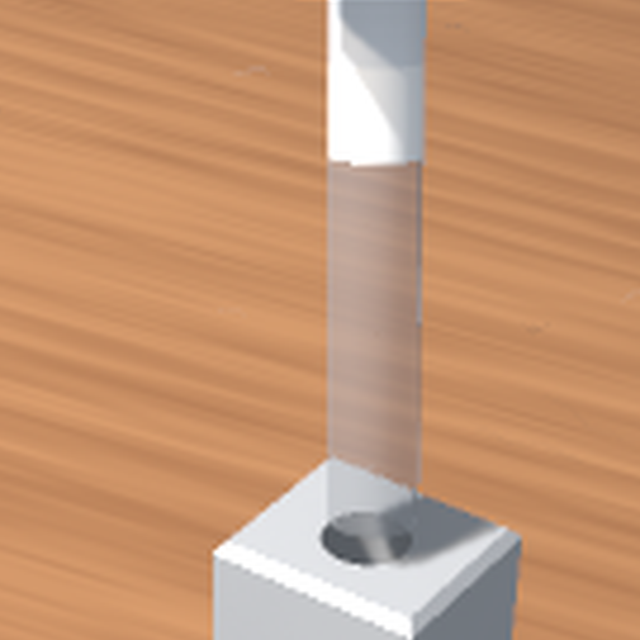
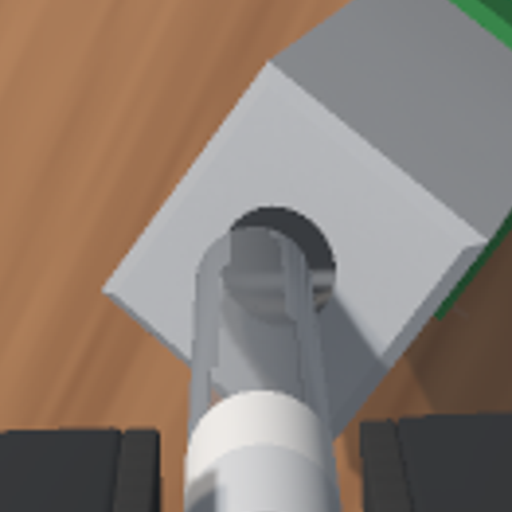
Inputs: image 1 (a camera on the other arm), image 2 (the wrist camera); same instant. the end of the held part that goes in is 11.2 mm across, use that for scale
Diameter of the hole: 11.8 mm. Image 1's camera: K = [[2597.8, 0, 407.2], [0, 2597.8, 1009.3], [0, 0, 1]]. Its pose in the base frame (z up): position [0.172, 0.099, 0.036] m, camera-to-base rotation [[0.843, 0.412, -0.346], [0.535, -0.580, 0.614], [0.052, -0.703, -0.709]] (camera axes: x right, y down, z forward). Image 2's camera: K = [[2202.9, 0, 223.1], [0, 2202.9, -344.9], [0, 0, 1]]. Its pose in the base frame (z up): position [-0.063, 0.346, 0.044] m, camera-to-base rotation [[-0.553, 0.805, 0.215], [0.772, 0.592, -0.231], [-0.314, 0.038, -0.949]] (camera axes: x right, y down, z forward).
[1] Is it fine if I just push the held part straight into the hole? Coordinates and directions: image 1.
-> Not yet. Swing the held part's tail end 2 deg to the right and 18 deg toward the viewer, pivoting on its tip. Move the held part 1 mm to the left and 1 mm away from the viewer. Then guide it straight in.
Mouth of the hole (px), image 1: (366, 538)
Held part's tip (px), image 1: (373, 526)
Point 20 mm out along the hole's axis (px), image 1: (373, 402)
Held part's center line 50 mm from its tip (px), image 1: (376, 113)
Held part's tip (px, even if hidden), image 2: (253, 281)
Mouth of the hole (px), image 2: (277, 266)
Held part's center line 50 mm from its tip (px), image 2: (261, 490)
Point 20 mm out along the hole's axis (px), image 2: (211, 334)
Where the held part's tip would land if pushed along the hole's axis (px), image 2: (262, 272)
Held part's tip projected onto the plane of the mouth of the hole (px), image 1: (372, 545)
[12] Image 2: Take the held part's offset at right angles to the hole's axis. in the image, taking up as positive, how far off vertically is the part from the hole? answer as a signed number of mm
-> -1 mm
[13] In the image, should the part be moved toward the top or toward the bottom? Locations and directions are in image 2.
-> Top
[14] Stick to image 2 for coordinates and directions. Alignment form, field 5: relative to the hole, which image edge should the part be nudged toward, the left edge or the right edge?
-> Right edge
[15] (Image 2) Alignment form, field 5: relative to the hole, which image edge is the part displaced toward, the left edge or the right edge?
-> Left edge
